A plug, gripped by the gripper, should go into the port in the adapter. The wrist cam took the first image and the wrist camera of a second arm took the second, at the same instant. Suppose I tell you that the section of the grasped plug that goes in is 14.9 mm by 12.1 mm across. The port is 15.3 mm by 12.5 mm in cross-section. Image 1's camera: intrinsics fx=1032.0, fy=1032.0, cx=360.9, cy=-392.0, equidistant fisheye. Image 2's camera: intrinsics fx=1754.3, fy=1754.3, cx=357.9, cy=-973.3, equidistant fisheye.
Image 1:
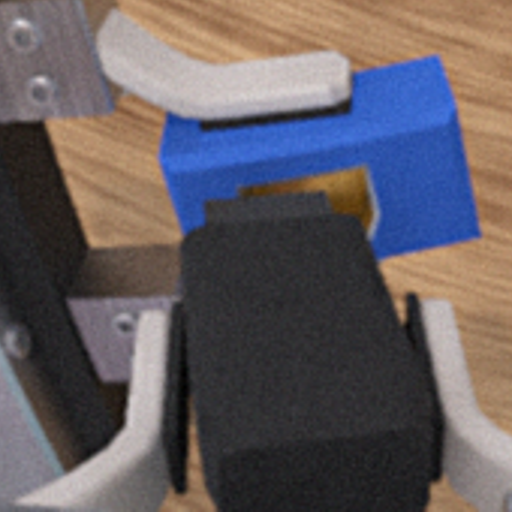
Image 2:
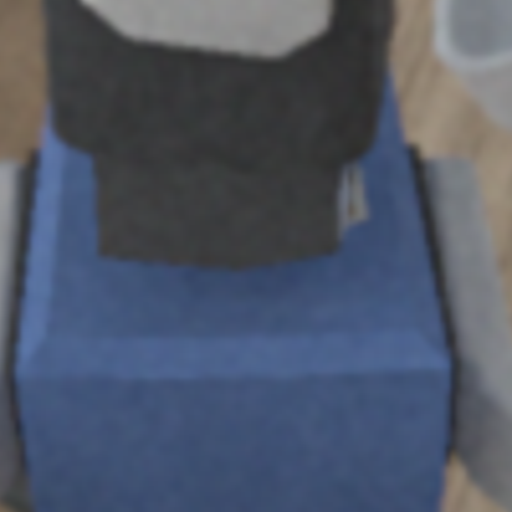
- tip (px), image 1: x=267, y=233
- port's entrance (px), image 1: x=312, y=218
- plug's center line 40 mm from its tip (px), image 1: x=319, y=457
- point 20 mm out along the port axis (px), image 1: x=320, y=317
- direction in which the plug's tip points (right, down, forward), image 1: [-0.19, 0.00, 0.98]
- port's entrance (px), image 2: x=239, y=164
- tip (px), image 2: x=237, y=199
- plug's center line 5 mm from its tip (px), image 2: x=235, y=125
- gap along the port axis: 1.9 mm
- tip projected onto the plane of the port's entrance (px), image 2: x=238, y=224
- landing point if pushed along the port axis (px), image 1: x=267, y=224

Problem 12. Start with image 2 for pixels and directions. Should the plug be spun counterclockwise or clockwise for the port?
Counterclockwise

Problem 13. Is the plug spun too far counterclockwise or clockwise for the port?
Clockwise

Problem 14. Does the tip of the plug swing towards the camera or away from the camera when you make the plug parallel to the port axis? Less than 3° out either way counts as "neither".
away

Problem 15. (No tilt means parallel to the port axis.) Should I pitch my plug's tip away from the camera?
Yes.

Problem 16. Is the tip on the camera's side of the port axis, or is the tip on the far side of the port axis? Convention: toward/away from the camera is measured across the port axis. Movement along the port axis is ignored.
camera's side

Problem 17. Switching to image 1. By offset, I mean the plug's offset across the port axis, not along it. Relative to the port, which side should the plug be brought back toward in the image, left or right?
Right
